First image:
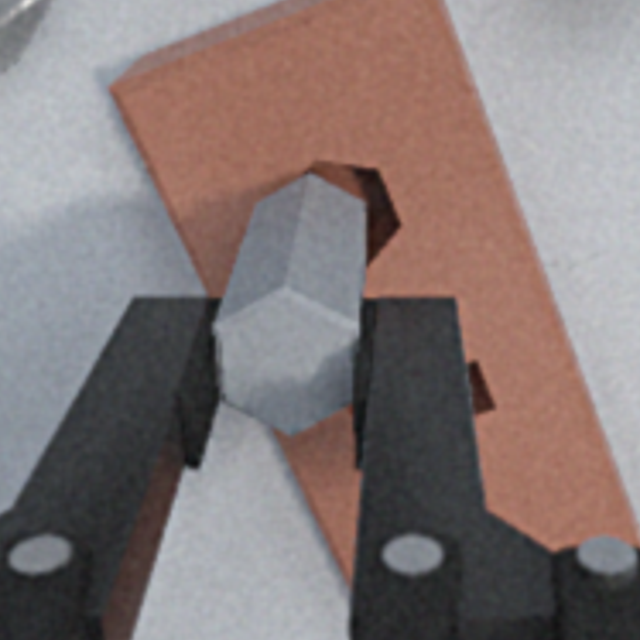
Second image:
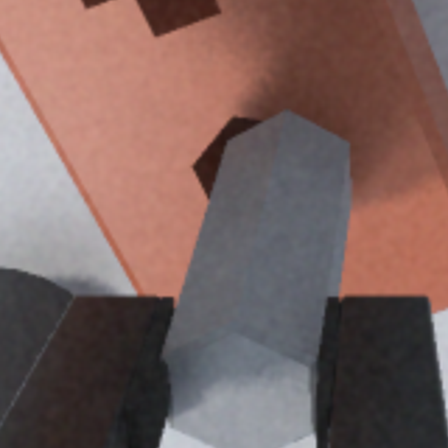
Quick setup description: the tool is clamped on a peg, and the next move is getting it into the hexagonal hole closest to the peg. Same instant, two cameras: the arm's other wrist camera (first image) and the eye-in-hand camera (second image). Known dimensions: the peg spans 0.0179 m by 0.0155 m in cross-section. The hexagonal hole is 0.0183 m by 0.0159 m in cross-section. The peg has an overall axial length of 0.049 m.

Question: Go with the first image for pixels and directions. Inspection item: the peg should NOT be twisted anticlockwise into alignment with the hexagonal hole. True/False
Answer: False

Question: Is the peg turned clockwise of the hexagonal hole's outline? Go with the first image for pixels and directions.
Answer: Yes.

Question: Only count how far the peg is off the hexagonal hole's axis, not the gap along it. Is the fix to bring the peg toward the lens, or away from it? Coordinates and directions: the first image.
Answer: Toward the lens, 2.7 mm.

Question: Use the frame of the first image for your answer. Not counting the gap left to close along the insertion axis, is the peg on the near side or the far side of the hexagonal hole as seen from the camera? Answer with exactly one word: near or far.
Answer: far

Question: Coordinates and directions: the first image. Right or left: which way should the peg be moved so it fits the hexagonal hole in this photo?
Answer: right

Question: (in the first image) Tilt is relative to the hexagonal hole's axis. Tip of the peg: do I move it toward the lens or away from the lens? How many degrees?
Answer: Toward the lens, 2°

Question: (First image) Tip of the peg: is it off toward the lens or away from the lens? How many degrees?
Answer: Away from the lens, 2°
